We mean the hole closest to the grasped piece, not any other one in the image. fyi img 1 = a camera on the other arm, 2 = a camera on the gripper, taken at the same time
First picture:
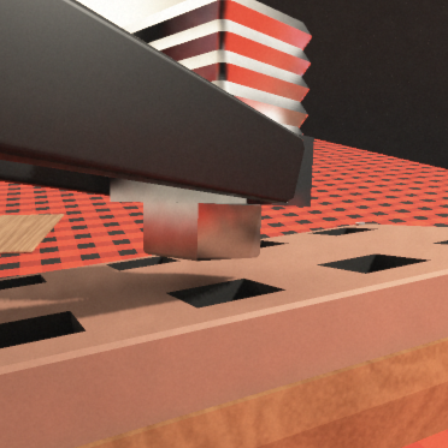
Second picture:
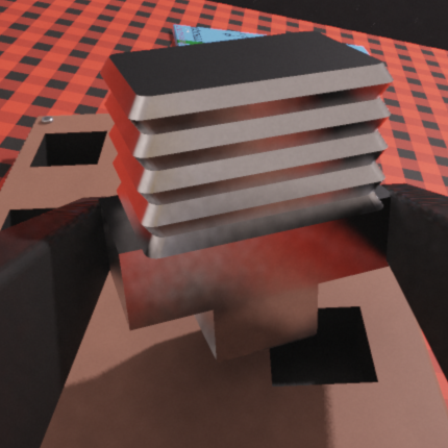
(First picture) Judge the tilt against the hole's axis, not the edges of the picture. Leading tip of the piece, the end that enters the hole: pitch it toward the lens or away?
Away
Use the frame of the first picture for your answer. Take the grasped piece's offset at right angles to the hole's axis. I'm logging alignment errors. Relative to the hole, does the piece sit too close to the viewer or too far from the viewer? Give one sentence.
It sits too far from the viewer.
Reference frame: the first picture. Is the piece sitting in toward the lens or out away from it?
out
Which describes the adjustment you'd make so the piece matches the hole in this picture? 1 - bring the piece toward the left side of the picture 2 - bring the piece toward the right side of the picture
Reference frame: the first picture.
2
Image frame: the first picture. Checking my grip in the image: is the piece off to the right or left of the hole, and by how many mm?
Left, 4.6 mm
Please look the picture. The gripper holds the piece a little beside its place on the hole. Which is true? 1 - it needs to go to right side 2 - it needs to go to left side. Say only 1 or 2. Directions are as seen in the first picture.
1
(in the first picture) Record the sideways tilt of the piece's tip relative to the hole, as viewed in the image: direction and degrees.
Left, 8°
